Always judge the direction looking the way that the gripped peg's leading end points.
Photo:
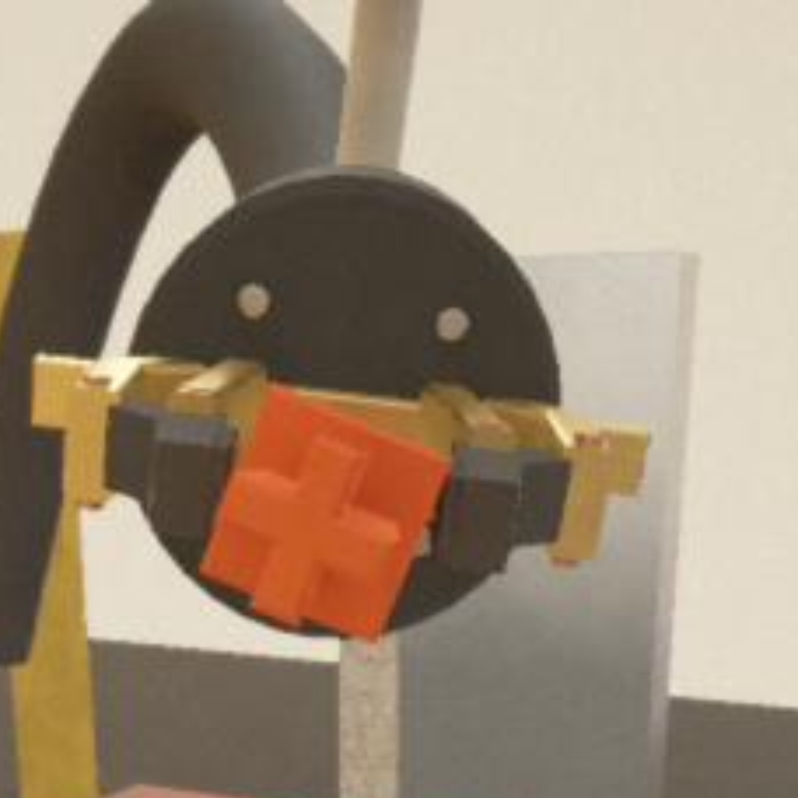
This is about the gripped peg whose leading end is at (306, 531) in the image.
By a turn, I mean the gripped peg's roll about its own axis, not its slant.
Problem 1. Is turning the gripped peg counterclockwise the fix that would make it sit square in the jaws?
No
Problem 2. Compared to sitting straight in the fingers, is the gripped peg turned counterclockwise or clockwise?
Counterclockwise
